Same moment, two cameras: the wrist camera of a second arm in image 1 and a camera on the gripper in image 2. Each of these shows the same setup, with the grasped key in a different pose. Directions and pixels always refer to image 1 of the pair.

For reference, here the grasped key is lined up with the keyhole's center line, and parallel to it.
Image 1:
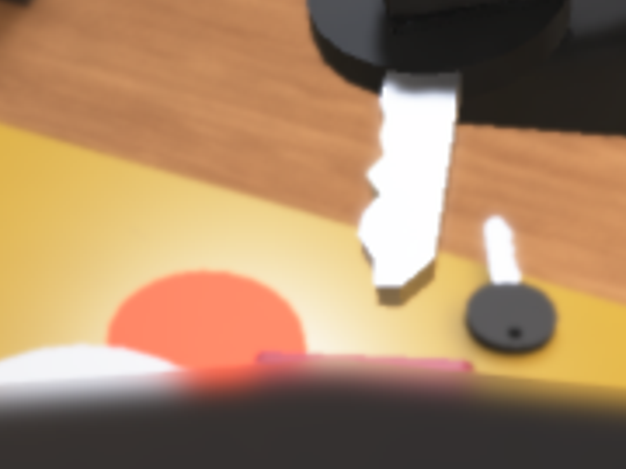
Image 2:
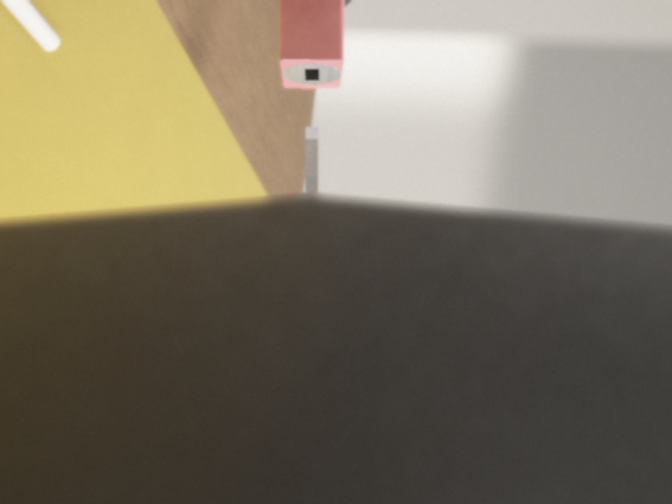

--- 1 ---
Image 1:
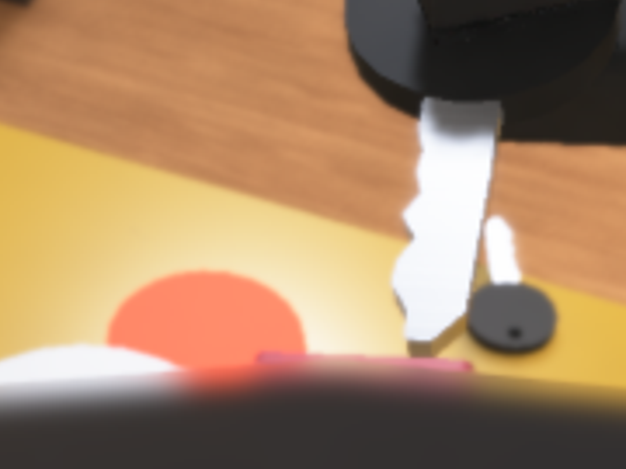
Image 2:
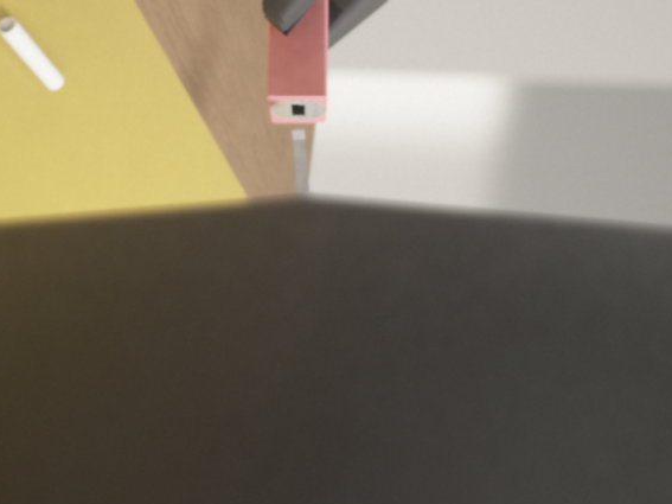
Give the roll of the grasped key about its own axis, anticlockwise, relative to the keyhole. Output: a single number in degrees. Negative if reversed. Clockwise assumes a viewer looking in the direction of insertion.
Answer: 0
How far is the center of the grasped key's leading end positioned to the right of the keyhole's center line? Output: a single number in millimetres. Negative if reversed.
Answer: 3
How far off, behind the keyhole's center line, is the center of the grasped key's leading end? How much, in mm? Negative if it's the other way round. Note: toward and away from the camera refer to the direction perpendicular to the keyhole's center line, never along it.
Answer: -1
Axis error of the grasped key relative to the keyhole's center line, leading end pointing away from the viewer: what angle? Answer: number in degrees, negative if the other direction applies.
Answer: 5

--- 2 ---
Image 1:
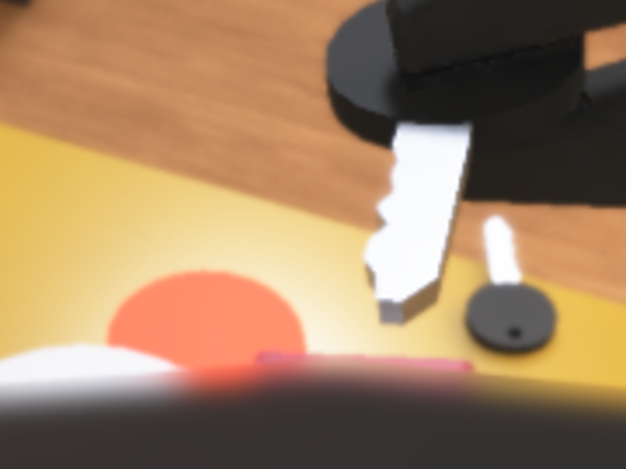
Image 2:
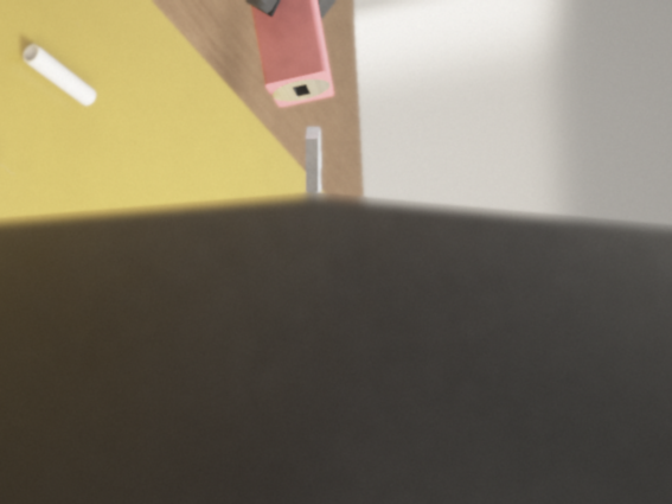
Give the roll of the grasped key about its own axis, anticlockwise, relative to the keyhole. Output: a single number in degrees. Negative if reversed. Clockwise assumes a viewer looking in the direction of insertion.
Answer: -2
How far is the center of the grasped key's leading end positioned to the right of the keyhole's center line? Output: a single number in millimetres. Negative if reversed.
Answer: 0
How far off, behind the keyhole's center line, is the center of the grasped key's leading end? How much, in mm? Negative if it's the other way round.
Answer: -1
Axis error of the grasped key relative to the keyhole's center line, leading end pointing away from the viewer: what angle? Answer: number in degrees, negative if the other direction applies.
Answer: -10

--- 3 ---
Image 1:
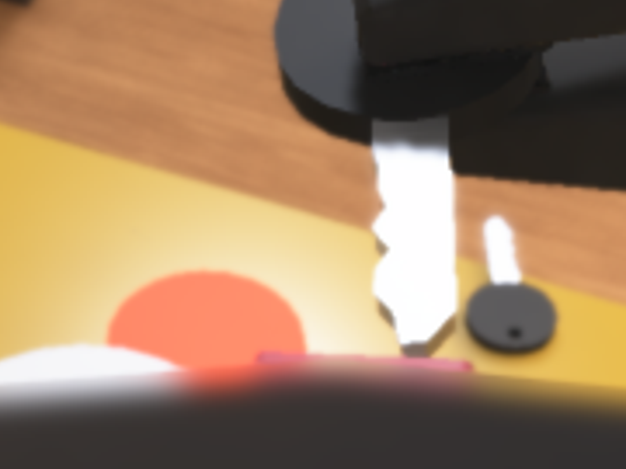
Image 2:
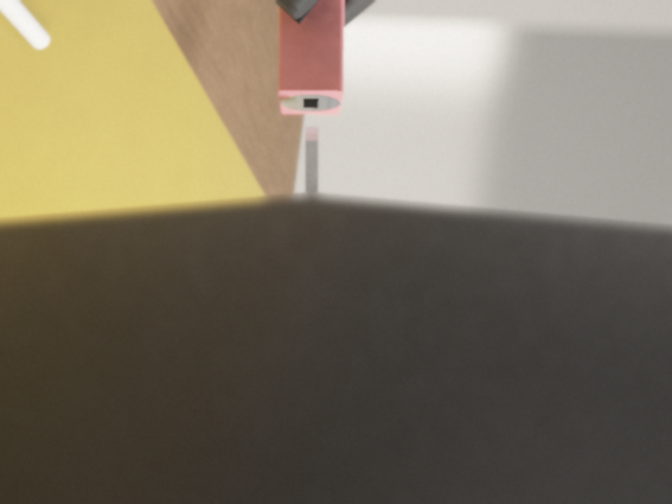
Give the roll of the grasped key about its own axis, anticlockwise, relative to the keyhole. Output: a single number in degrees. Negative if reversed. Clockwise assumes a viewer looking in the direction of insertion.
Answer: 1
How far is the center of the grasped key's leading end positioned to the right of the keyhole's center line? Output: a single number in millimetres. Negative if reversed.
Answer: 3
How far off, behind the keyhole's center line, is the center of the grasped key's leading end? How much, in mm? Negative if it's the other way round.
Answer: -1
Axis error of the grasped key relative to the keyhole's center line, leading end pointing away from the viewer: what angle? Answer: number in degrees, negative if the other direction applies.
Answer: -1

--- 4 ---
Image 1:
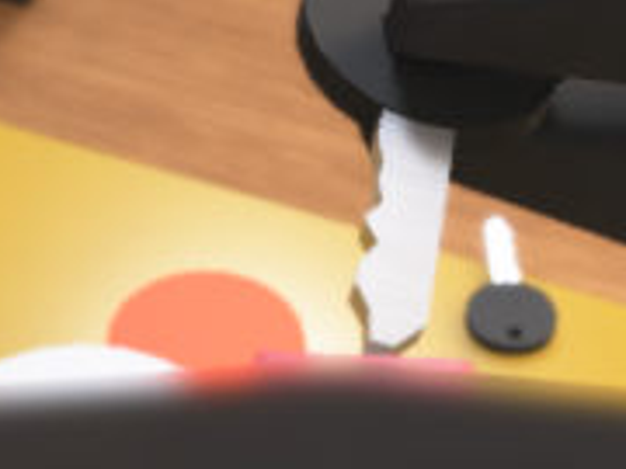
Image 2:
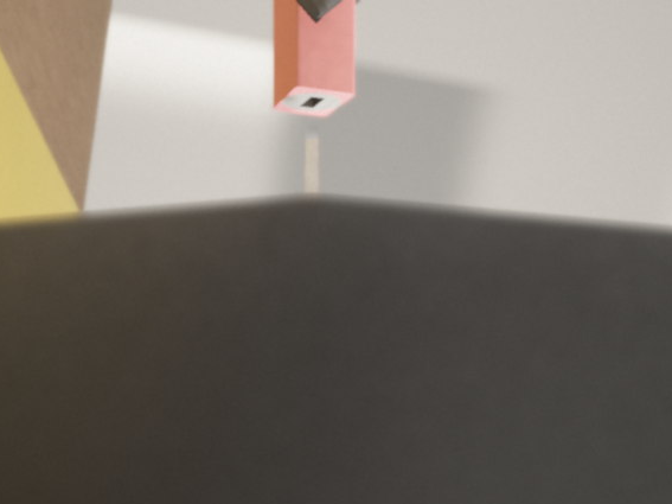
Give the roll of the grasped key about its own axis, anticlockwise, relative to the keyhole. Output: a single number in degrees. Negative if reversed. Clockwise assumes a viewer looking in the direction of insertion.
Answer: 21
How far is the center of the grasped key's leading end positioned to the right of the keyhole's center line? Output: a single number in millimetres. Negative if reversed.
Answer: 0
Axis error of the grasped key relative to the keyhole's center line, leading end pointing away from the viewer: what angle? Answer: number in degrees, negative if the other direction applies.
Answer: 0
